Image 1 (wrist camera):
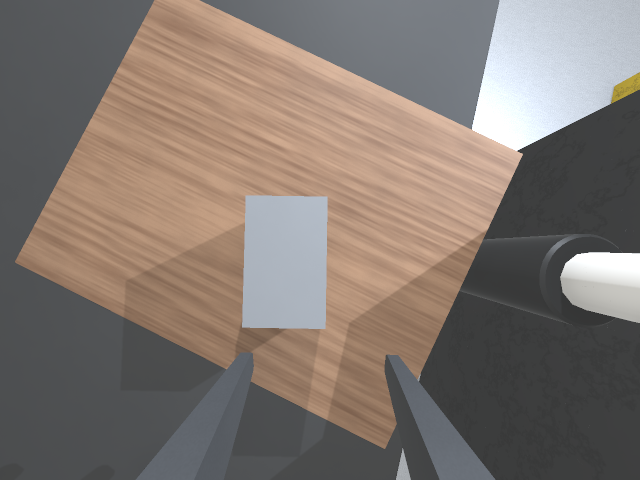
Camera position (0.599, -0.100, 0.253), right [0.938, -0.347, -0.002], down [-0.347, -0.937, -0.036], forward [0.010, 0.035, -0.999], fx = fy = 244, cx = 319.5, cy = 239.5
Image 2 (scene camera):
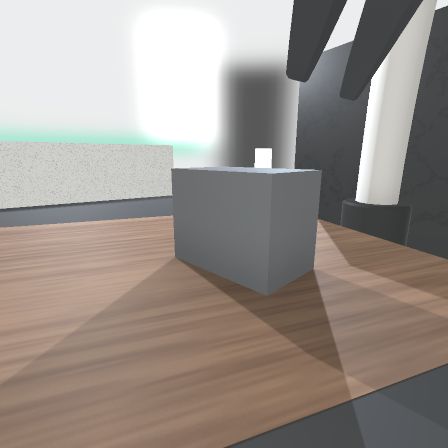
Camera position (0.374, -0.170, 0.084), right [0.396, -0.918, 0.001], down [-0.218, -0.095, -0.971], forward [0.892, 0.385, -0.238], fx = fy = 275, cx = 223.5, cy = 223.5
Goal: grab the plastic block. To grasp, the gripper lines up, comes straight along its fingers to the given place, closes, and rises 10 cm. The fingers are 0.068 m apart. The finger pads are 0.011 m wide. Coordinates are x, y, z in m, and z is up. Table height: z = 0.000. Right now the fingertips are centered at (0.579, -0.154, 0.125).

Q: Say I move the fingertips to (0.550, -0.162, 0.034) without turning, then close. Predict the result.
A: The fingers miss it, and close on air.
